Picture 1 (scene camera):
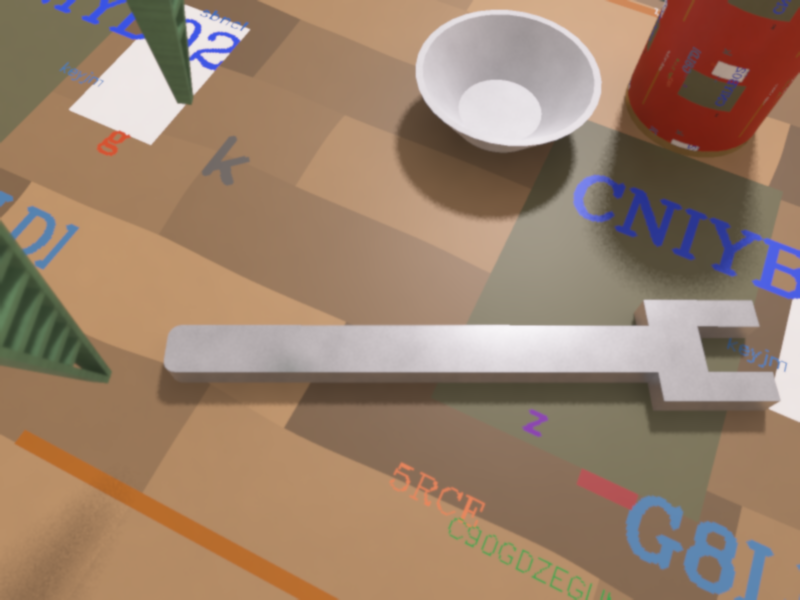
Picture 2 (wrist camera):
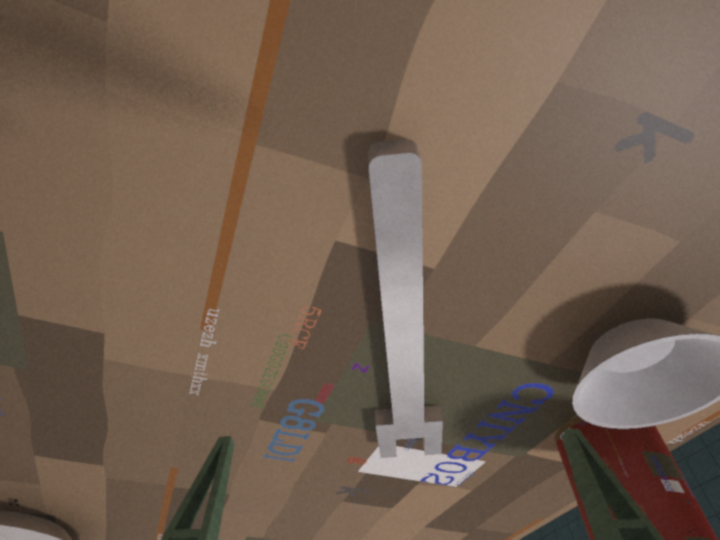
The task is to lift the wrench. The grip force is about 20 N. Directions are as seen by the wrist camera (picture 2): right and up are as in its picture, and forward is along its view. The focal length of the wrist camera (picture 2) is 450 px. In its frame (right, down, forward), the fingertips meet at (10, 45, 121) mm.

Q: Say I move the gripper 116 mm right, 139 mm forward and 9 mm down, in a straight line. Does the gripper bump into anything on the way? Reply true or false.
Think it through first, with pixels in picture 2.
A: Path of the gripper's tip: (398, 436) to (578, 362)
Height above the table: 120 mm to 24 mm
Nothing is in the way.
Answer: false

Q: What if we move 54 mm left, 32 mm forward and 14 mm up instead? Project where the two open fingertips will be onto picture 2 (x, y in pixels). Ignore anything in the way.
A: (99, 362) and (361, 357)

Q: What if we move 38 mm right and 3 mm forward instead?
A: (374, 436) and (698, 429)

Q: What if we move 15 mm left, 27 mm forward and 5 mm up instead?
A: (209, 392) and (480, 387)

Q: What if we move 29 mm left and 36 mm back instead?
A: (21, 512) and (494, 502)
